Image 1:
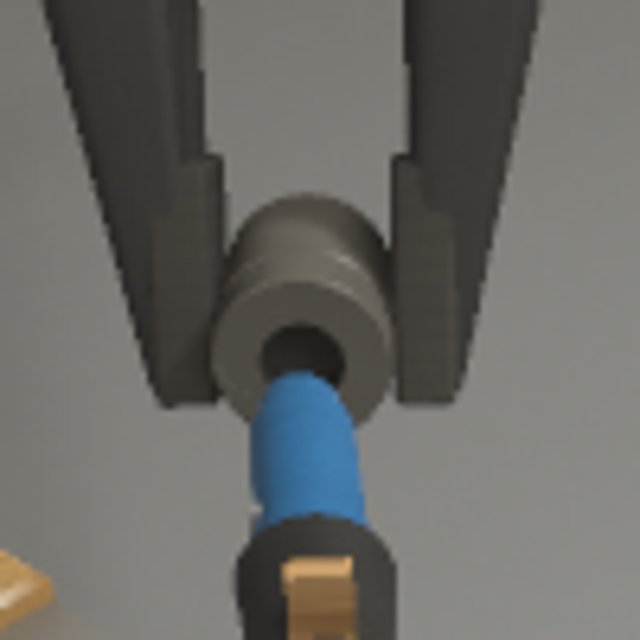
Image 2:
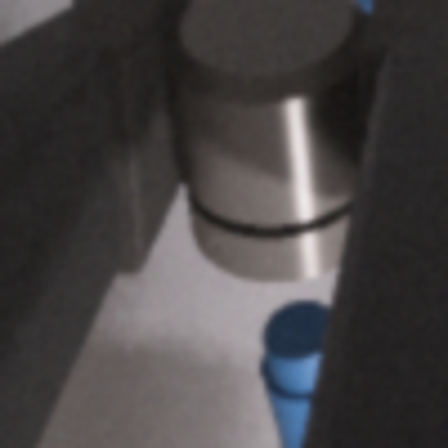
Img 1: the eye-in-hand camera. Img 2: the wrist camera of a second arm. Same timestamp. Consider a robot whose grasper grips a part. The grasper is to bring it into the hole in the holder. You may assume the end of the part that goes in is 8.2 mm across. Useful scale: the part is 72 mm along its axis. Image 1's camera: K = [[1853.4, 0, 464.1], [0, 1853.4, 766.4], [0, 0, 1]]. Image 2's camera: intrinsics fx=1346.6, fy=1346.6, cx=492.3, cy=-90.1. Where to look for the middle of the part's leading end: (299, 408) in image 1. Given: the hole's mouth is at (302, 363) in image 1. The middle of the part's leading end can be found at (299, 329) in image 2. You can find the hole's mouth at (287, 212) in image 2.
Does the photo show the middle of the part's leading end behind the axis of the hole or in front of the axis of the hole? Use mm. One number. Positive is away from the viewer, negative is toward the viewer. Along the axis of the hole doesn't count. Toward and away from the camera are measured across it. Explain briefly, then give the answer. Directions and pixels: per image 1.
Image 1: tip at (299, 408), hole at (302, 363)
Image 2: tip at (299, 329), hole at (287, 212)
Let g be the gap along the axis, d the offset away from image 1's camera, and s the offset to the right in image 1
s ≈ 0.1 mm
In image 1 it looks 4.3 mm out along the axis: 0.44 g + 0.9 d = 4.3
In image 2 it looks 12.2 mm out along the axis: 0.71 g - 0.7 d + 0.05 s = 12.2
Solving: g = 14.8 mm, d = -2.4 mm
So: -2.4
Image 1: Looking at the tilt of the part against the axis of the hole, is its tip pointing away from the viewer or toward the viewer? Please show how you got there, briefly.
If it were straight, the part would be seen about 28° from end-on
It's seen about 31° from end-on
Its rear end leans 31 - 28 = 3° away from the viewer, so its tip points toward the viewer
So: Toward
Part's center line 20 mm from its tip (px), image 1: (310, 523)
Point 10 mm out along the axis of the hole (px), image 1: (298, 408)
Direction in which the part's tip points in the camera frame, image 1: [-0.11, -0.66, 0.74]
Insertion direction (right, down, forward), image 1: [-0.03, -0.62, 0.78]
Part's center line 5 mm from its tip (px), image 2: (306, 358)
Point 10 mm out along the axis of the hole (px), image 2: (294, 280)
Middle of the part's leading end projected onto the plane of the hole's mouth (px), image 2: (288, 230)
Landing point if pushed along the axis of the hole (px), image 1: (305, 342)
